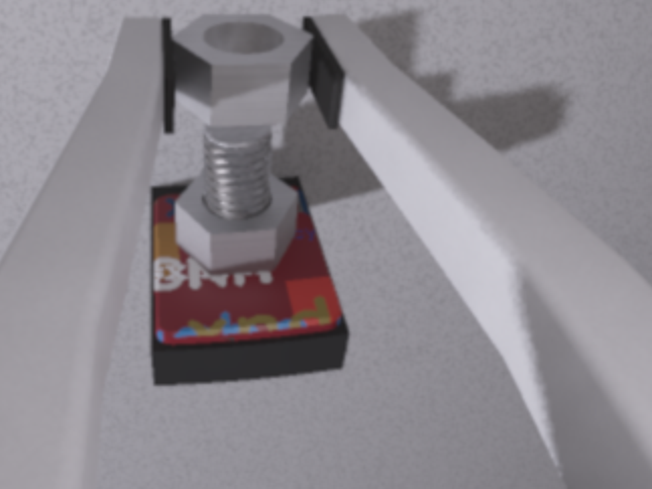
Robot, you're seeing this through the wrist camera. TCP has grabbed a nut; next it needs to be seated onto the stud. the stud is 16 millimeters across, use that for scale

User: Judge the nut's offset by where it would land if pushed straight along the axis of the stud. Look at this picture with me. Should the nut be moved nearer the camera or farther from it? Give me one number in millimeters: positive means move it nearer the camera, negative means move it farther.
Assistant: -4.5 mm
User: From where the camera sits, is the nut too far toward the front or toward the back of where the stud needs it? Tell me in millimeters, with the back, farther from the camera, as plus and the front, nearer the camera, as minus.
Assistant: -4.5 mm
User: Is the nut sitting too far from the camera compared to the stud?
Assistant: No
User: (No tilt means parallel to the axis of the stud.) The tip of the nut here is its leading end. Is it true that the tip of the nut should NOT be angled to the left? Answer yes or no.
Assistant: yes
